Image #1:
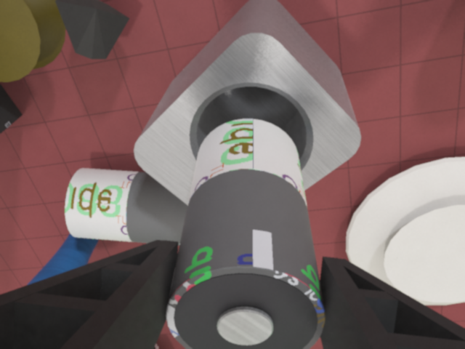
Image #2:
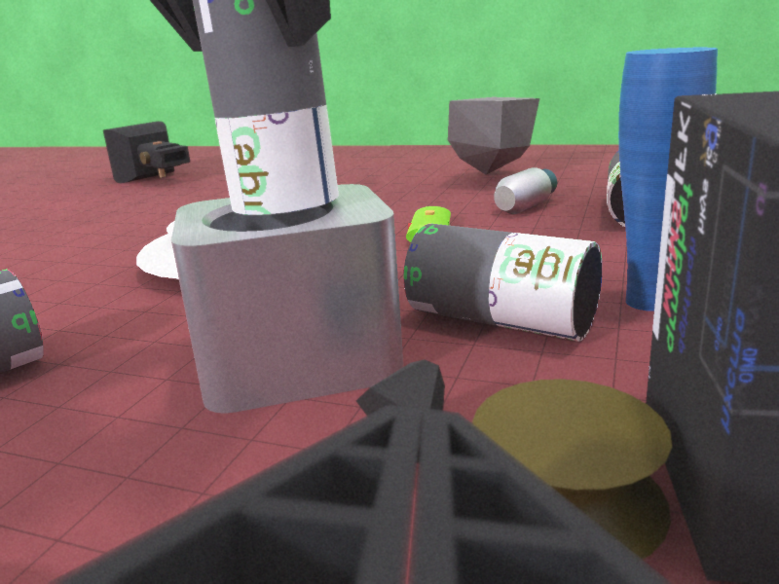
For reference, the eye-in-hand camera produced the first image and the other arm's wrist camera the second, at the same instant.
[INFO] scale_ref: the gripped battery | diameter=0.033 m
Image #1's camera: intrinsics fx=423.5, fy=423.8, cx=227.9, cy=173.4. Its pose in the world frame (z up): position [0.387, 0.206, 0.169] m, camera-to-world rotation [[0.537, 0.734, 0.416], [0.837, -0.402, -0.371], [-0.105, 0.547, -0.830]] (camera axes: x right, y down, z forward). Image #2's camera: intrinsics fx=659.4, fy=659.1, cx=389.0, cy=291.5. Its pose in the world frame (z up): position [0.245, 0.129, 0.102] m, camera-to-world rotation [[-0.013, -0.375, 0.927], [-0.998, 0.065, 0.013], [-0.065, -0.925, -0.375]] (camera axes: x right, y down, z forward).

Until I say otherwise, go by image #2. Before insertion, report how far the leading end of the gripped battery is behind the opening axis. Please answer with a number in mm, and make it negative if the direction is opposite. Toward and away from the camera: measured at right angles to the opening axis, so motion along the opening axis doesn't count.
5.2
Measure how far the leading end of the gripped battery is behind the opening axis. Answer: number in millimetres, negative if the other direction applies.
5.2
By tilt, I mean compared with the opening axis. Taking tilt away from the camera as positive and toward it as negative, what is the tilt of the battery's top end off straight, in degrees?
+3°
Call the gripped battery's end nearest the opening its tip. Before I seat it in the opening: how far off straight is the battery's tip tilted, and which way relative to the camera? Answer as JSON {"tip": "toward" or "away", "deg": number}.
{"tip": "toward", "deg": 3}
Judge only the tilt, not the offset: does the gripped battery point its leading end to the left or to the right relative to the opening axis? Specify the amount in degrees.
right, 2 deg
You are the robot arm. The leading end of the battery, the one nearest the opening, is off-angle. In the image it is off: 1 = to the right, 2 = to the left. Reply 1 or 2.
1
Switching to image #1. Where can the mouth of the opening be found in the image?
x=250, y=141
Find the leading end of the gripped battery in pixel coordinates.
x=247, y=163
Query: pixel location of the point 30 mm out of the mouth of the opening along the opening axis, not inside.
x=243, y=197
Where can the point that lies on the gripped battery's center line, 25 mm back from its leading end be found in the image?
x=246, y=212
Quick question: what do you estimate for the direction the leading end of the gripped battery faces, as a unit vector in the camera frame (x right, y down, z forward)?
[0.05, -0.56, 0.83]
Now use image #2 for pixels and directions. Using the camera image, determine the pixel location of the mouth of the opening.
x=268, y=212
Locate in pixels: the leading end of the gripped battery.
x=286, y=202
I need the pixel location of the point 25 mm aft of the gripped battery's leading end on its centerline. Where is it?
x=272, y=120
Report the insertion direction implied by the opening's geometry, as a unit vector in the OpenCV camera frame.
[0.07, 0.92, 0.38]
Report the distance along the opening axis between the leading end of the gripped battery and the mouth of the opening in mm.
1.0 mm
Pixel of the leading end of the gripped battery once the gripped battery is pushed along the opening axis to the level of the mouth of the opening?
x=286, y=205
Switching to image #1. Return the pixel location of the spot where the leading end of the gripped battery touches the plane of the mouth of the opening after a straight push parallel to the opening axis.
x=247, y=162
